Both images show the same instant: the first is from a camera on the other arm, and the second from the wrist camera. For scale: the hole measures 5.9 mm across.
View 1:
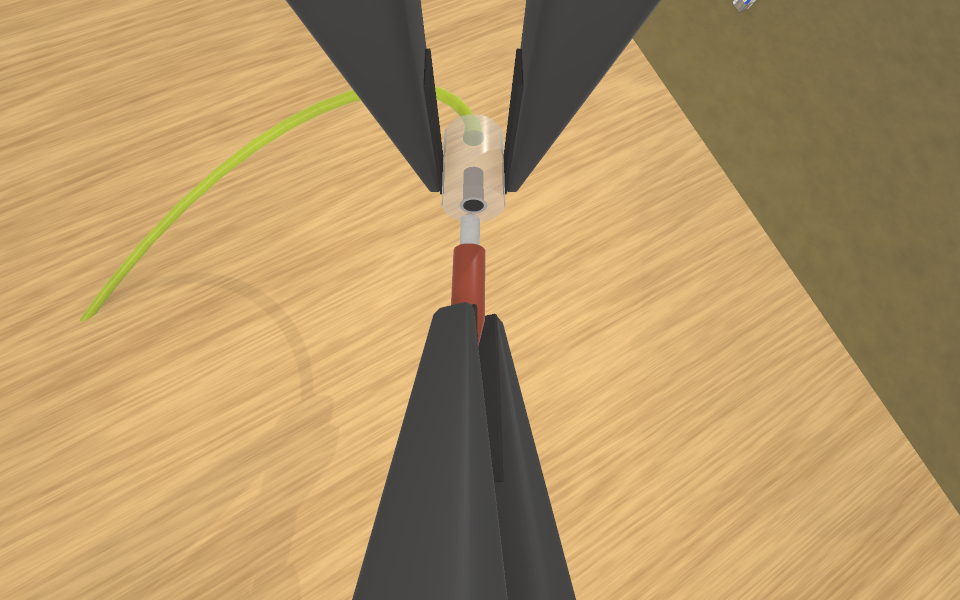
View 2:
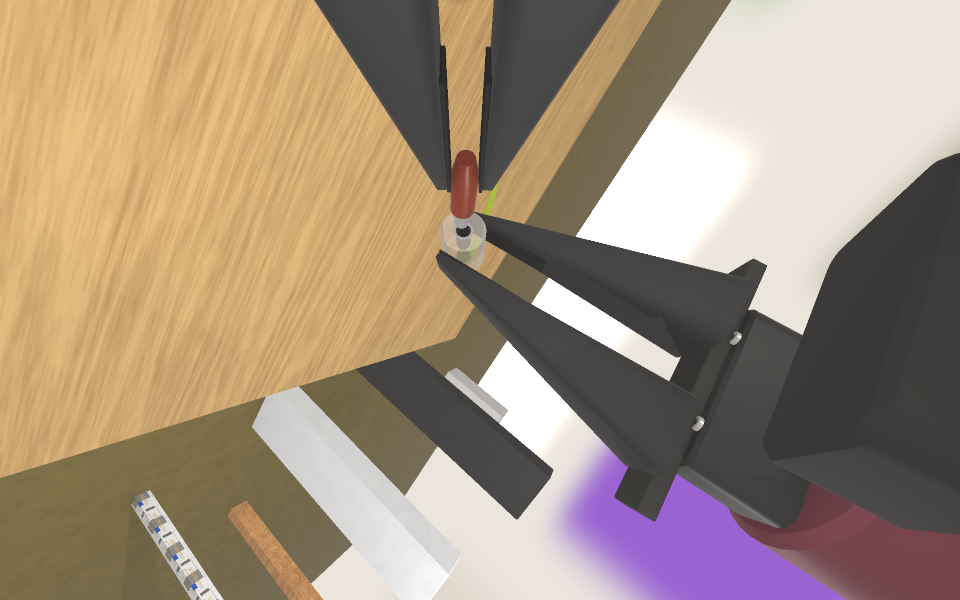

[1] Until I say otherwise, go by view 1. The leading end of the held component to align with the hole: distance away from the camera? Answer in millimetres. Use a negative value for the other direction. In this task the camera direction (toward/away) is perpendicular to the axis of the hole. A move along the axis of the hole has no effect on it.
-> -1.5

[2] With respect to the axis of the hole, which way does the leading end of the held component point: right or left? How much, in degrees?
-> right, 1 deg

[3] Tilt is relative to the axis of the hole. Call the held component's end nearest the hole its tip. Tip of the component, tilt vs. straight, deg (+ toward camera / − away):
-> -2°

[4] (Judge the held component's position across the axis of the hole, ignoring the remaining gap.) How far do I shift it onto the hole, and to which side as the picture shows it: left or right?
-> 0.9 mm to the right
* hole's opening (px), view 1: (473, 205)
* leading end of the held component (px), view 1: (470, 217)
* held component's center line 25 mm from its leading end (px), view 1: (468, 299)
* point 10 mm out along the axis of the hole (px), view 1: (473, 236)
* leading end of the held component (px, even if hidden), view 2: (461, 223)
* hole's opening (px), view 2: (463, 230)
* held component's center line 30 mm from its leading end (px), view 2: (464, 174)
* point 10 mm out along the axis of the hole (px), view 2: (463, 217)
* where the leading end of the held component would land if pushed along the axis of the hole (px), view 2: (461, 226)
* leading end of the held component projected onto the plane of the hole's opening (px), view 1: (470, 208)

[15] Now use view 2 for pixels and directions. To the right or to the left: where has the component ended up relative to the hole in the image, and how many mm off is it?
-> To the left, 0.8 mm

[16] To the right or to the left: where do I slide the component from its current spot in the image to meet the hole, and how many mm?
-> To the right, 0.8 mm
